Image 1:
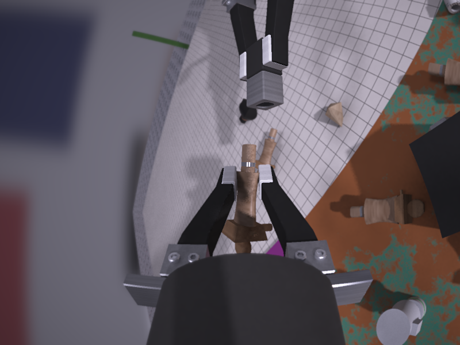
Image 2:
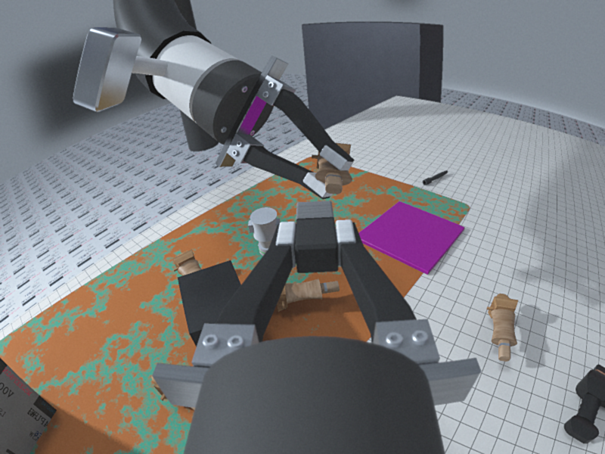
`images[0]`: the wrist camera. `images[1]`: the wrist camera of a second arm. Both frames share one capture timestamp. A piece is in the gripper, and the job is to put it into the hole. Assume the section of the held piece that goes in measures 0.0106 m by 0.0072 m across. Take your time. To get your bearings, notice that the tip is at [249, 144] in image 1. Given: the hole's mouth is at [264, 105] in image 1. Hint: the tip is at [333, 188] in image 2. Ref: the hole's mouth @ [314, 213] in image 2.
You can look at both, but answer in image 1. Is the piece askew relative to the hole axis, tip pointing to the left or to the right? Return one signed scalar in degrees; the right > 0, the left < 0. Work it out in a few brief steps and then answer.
Tip at [249, 144]
50 mm back along its center line: [244, 222]
If it were straight, that would be at [248, 223]
The difference has a component of 4.2 px to the left
At about 1.57 px/mm, that's 4.2 / 1.57 = 2.7 mm
Its rear end leans asin(2.7 / 50) = 3° that way, so its tip points to the right
Answer: 3
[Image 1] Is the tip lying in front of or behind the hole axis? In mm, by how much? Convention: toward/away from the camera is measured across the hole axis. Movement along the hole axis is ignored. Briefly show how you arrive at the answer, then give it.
Image 1: tip at [249, 144], hole at [264, 105]
Image 2: tip at [333, 188], hole at [314, 213]
Let g be the gap along the axis, d the offset away from image 1's camera, and s the offset to the right in image 1
s ≈ -10.0 mm
In image 1 it looks 24.8 mm out along the axis: 0.95 g + 0.3 d + 0.01 s = 24.8
In image 2 it looks 12.3 mm across the axis (right is positive): 0.82 d - 0.57 s = 12.3
Solving: g = 23.7 mm, d = 8.0 mm
Answer: Behind, 8.0 mm
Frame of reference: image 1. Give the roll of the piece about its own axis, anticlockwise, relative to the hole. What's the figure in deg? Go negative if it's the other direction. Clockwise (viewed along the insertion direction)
8
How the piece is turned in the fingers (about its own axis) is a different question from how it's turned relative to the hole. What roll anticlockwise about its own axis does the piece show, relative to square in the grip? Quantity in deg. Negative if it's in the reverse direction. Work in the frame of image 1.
-26
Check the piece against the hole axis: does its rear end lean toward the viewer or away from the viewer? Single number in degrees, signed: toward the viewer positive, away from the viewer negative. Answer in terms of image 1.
-3
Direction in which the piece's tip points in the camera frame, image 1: [0.06, -1.00, -0.02]
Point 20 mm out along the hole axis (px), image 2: [314, 197]
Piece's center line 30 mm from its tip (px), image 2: [333, 170]
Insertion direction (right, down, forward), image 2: [-0.01, 0.51, -0.86]
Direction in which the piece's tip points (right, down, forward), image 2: [-0.08, 0.53, -0.85]
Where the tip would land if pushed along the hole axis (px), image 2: [337, 206]
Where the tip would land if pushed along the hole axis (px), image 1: [249, 109]
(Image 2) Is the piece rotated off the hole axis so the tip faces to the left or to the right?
Left
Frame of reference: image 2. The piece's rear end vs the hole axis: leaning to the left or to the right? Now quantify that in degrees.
Right, 4°
